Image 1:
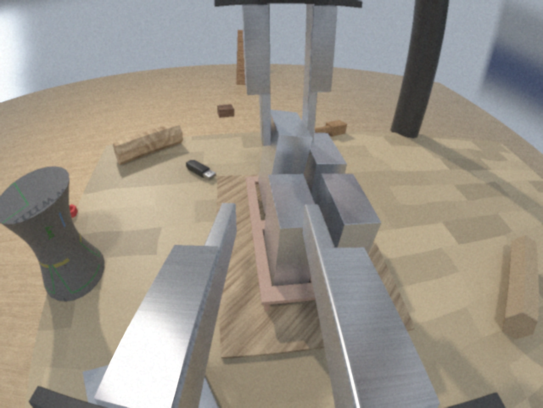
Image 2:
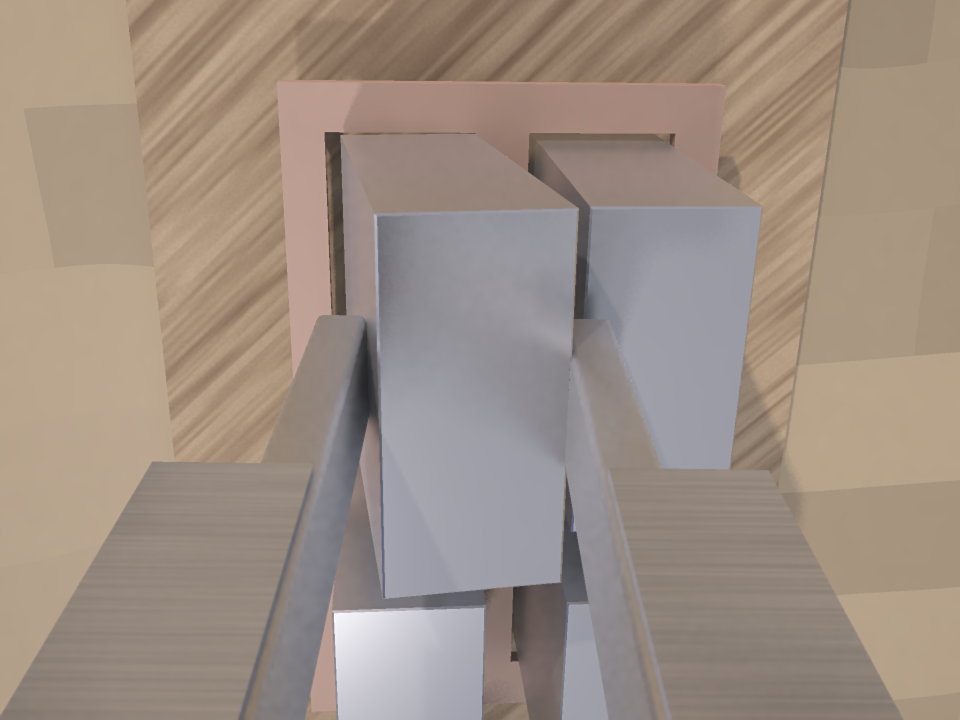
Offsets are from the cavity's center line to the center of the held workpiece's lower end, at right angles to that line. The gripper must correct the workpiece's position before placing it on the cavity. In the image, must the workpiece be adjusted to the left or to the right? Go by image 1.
To the left
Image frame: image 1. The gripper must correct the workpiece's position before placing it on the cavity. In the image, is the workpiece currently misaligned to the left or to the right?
To the right
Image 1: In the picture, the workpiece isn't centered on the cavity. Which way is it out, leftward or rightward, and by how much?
Rightward, 1.3 mm
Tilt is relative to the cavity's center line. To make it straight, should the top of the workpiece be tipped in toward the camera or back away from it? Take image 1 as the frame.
It should be tipped 3 degrees in toward the camera.
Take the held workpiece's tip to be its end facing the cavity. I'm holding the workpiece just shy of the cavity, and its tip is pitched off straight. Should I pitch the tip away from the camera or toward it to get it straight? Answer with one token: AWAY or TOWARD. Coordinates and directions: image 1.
AWAY
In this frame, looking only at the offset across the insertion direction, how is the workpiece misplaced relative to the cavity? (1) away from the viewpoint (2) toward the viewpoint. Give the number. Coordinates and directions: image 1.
1
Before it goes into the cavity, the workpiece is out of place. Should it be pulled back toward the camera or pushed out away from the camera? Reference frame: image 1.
Pulled back
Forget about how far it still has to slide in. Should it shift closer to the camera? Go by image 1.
Yes
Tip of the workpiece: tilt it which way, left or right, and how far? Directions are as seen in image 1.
5° to the right
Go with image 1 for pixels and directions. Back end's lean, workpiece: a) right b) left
a
